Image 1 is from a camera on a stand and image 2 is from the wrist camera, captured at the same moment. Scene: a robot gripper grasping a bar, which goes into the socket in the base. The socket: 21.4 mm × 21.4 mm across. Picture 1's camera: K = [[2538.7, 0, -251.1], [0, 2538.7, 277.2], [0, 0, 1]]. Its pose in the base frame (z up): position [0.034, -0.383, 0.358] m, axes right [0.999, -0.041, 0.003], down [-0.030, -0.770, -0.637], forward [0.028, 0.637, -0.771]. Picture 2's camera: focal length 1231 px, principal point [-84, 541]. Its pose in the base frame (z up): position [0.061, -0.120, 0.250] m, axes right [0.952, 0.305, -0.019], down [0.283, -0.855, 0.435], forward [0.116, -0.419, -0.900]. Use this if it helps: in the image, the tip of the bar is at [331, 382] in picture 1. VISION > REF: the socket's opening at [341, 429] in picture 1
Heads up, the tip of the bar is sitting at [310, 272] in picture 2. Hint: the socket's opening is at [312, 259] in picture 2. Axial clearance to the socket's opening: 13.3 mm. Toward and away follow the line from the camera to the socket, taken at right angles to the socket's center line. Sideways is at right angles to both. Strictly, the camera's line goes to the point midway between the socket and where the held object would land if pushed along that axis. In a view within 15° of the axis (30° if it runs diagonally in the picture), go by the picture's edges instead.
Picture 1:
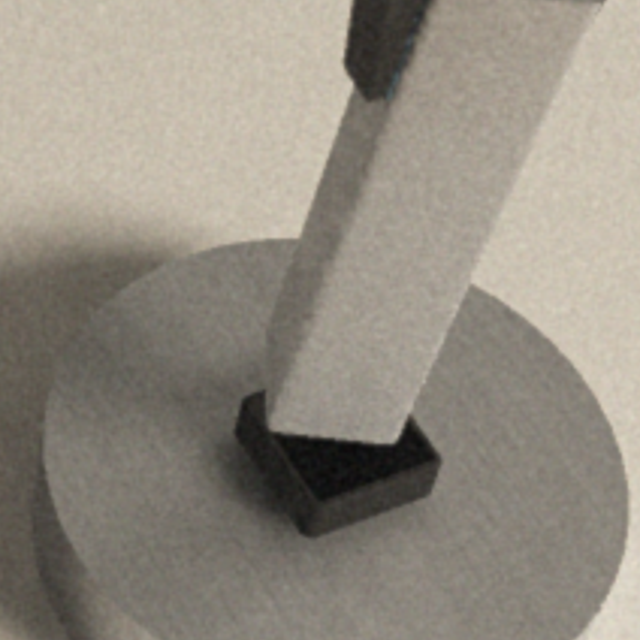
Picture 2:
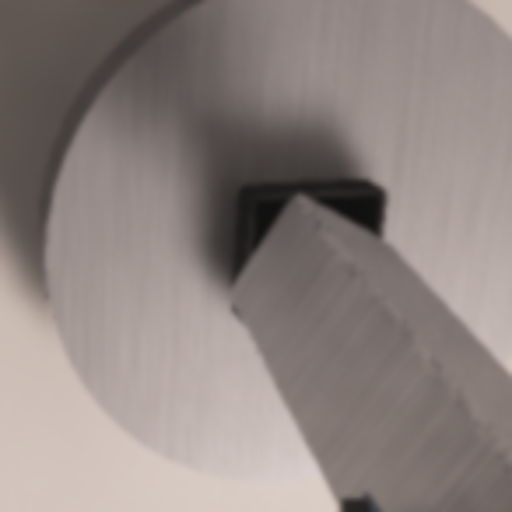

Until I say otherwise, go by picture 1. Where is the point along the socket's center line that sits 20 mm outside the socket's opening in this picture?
[365, 352]

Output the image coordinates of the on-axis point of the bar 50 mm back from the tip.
[408, 194]

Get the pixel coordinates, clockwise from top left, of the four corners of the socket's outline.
[248, 400], [363, 360], [435, 459], [318, 502]

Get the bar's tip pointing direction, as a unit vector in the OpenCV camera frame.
[-0.02, 0.56, 0.83]

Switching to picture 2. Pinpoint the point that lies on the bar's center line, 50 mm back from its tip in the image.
[400, 400]

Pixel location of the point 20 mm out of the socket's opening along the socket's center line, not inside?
[346, 287]

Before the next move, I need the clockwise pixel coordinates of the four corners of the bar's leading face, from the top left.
[296, 192], [396, 247], [323, 348], [225, 297]

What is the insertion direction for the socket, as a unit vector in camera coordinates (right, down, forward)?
[0.02, -0.43, 0.90]

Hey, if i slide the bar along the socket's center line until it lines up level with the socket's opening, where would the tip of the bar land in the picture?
[289, 254]

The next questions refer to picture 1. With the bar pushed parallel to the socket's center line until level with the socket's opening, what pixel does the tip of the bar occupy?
[316, 433]

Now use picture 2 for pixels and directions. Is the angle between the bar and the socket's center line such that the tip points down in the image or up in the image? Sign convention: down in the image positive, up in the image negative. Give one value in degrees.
-6

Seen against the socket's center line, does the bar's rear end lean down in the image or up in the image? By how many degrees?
Down, 6 degrees

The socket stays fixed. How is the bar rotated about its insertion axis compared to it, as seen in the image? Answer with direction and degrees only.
clockwise 30 degrees

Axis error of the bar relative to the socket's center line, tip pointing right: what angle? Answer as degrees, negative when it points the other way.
1

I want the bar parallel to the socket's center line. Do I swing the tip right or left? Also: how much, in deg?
Left, 1 degree

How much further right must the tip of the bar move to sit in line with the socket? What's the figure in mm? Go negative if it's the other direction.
4

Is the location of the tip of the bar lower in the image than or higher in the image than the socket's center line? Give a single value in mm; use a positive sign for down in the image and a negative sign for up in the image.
-1

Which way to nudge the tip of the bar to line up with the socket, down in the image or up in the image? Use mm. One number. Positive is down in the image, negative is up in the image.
1

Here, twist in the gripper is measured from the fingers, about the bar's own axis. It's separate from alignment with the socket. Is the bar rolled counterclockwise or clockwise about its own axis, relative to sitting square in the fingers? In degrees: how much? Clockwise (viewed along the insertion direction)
Clockwise, 30 degrees
